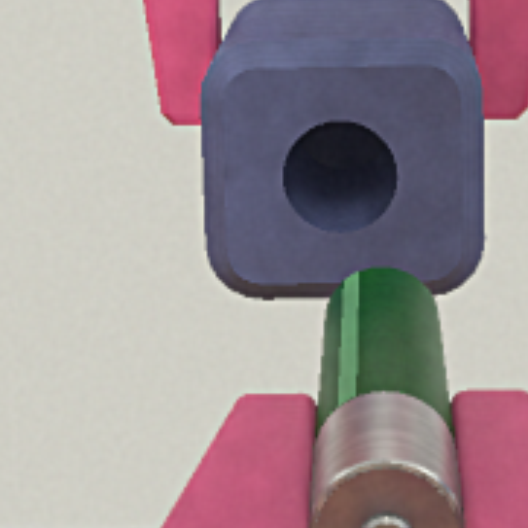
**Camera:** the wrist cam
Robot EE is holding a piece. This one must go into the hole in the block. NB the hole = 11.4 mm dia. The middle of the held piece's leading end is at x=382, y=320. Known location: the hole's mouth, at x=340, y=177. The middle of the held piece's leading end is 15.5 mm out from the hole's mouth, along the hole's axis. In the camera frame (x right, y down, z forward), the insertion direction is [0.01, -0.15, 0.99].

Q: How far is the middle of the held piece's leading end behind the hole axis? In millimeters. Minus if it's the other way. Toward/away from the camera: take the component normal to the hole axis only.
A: 9.6
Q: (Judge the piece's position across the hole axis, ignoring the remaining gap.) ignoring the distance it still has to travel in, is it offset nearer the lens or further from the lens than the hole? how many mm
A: further from the lens, 9.6 mm
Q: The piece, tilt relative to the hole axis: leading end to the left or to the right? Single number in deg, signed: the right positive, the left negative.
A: 0
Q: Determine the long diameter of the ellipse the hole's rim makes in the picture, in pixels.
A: 115
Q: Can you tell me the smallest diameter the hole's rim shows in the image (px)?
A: 111
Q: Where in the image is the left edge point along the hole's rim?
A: x=282, y=175
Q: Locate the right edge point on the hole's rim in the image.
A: x=397, y=178
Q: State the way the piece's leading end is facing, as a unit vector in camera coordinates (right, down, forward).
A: [0.01, -0.15, 0.99]
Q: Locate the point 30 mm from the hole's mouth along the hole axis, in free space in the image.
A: x=333, y=265
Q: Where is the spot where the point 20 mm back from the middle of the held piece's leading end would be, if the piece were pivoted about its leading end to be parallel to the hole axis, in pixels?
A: x=383, y=402
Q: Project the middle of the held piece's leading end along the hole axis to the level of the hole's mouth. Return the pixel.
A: x=380, y=270
